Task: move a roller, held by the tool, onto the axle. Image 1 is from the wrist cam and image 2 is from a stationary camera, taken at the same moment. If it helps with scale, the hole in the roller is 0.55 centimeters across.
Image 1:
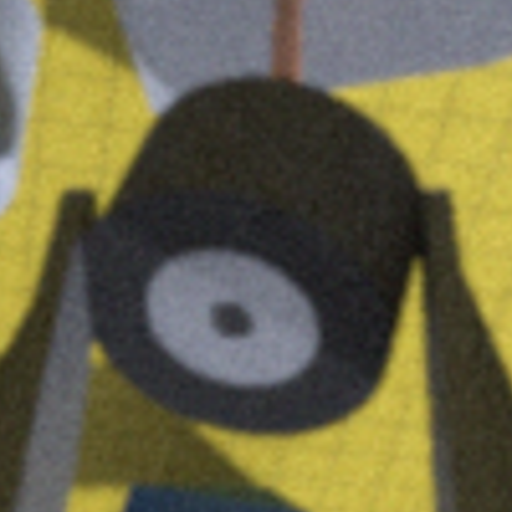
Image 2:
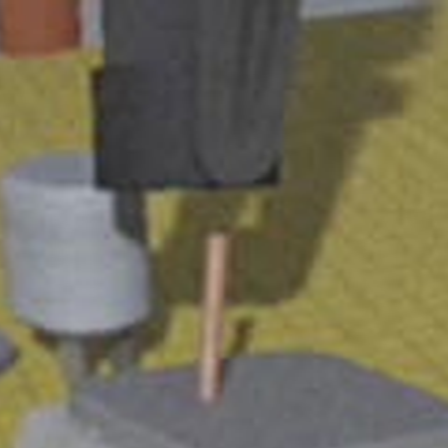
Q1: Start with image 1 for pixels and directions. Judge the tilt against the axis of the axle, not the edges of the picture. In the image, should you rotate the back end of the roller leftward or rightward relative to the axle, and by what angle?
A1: Rightward, 13°
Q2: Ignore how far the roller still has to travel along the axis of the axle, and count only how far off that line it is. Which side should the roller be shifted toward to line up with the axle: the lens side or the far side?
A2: the lens side
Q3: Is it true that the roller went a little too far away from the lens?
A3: Yes
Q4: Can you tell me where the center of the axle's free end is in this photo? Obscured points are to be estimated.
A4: (284, 104)
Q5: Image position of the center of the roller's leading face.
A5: (281, 194)
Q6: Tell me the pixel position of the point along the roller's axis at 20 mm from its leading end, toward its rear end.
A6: (235, 308)
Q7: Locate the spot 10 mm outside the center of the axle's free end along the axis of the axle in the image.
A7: (282, 155)
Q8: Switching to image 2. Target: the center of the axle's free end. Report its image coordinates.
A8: (218, 234)
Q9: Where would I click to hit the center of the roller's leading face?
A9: (187, 189)
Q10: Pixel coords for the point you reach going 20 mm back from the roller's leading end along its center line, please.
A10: (184, 77)
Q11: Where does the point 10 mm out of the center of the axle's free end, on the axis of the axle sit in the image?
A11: (221, 180)
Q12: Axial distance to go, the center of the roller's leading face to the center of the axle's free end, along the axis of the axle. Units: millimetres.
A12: 8.6 mm
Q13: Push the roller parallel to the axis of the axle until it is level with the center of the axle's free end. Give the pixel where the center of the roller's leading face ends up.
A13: (184, 235)
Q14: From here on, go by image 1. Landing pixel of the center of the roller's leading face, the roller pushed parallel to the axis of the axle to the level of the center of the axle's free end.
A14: (283, 150)
